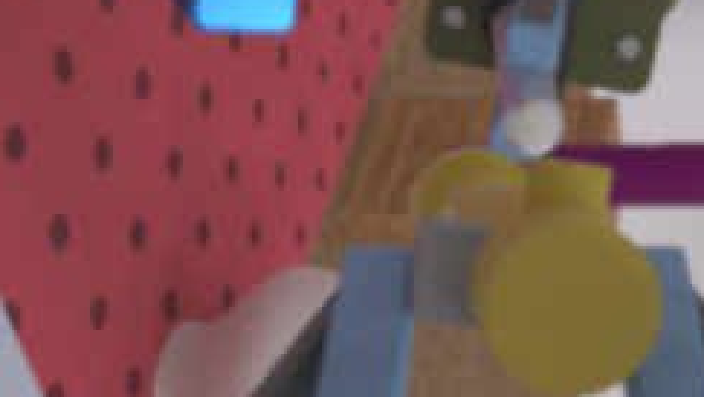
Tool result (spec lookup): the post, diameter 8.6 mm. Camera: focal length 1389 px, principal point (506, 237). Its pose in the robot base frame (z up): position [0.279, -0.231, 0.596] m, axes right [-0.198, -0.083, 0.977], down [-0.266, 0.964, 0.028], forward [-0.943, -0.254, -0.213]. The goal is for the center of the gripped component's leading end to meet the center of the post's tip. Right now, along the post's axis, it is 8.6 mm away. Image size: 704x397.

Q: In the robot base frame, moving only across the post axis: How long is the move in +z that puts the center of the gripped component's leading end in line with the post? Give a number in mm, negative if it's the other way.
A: 9.2
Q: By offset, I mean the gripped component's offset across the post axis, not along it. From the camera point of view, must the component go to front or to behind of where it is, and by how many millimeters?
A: To front, 7.9 mm
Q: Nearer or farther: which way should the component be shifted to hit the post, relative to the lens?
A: Nearer
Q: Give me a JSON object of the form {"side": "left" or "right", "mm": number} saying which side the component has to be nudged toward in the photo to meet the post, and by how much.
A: {"side": "right", "mm": 9.7}
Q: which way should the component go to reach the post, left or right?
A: right
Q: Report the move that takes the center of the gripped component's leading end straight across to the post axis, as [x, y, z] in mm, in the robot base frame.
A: [3.3, -7.8, 9.2]
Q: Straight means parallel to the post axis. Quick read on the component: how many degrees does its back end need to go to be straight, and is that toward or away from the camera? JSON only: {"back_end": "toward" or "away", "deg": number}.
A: {"back_end": "away", "deg": 15.8}
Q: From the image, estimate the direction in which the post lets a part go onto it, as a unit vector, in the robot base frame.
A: [-0.76, -0.60, -0.24]
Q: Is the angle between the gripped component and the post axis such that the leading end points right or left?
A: Left
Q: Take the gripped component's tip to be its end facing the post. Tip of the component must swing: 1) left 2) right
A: 2
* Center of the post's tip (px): (533, 128)
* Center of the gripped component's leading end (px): (471, 207)
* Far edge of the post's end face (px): (534, 149)
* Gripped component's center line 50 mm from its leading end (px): (514, 250)
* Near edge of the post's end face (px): (531, 106)
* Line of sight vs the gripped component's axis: 7.2°
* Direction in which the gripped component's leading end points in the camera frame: [-0.11, -0.11, 0.99]
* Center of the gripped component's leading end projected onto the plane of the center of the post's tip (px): (470, 185)
